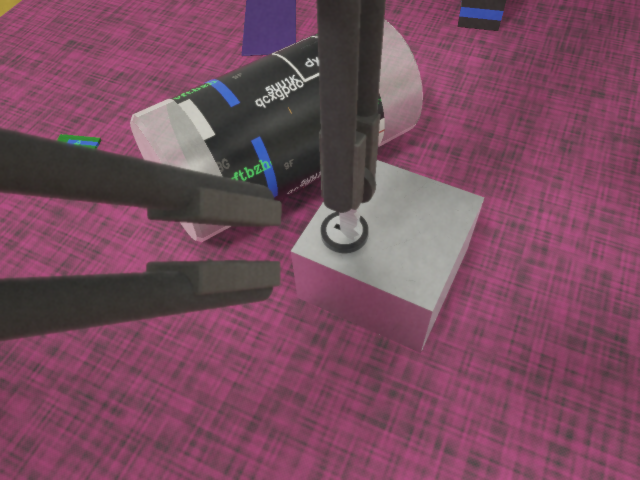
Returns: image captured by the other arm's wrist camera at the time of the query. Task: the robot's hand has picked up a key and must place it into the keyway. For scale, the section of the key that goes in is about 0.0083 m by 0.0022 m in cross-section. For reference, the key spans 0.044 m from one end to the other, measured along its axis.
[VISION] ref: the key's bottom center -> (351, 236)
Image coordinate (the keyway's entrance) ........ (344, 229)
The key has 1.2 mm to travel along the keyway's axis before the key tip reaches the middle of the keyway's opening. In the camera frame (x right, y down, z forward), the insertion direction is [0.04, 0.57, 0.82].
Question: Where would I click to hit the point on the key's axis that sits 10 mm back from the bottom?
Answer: (351, 222)
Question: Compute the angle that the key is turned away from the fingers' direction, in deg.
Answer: 5°
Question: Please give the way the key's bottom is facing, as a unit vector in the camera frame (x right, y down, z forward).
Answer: [0.07, 0.52, 0.85]
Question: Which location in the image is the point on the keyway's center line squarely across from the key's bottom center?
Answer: (344, 227)
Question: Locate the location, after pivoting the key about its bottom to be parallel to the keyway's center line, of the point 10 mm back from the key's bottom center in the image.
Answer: (351, 221)
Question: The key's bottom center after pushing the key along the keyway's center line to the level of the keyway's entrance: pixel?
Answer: (351, 238)
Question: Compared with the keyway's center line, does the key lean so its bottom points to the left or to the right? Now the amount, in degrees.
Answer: Right, 2°
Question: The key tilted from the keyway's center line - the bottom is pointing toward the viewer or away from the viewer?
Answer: Away
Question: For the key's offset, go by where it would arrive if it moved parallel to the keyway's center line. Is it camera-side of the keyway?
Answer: Yes.
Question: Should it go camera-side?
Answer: No.
